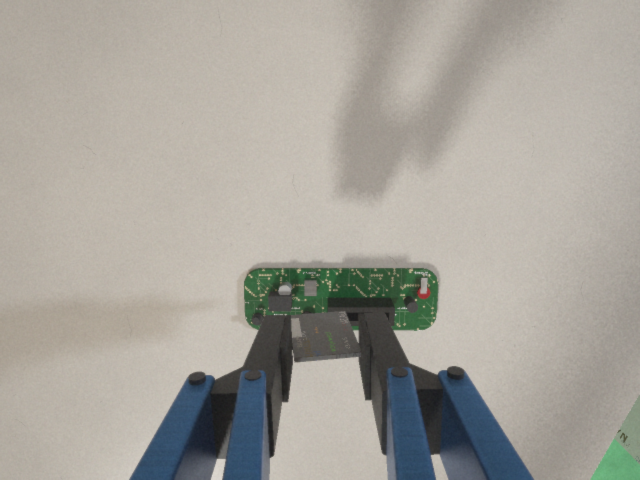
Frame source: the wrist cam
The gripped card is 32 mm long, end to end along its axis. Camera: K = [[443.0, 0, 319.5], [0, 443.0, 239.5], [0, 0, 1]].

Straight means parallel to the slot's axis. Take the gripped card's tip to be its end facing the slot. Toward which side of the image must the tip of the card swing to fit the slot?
Right
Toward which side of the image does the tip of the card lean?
Left
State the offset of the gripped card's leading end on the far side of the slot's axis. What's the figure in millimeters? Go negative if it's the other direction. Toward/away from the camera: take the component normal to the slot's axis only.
-11.1
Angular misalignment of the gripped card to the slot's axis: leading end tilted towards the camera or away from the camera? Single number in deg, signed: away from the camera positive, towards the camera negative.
-7
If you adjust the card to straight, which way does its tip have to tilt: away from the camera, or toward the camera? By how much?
Away from the camera, 7 degrees
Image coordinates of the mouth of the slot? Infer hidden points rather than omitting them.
(361, 316)
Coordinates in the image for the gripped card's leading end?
(317, 315)
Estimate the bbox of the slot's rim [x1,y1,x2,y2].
[333, 312, 389, 321]
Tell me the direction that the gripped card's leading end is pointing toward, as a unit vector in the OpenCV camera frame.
[-0.13, -0.31, 0.94]
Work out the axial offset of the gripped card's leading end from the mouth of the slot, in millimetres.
19.6 mm
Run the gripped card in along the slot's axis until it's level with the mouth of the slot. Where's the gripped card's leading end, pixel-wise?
(317, 299)
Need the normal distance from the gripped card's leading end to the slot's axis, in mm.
22.3 mm
